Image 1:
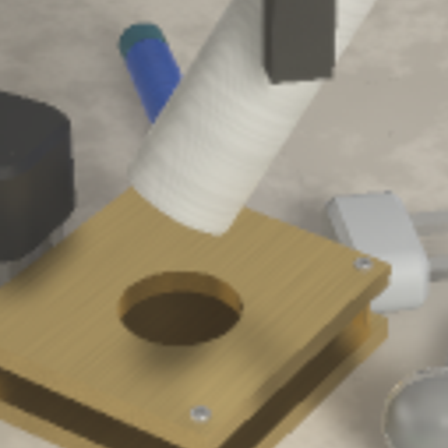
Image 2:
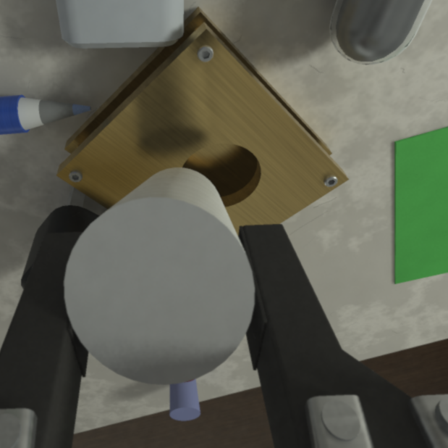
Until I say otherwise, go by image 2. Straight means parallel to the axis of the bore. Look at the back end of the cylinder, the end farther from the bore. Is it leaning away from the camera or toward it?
Toward it
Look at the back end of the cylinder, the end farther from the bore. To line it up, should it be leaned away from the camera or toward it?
Away
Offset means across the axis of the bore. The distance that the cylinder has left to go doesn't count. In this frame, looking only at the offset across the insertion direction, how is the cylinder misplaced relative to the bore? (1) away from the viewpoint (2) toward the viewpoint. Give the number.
2
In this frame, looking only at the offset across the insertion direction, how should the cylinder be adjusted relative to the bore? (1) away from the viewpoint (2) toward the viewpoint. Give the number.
1
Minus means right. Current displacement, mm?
17 mm
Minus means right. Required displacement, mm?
-17 mm
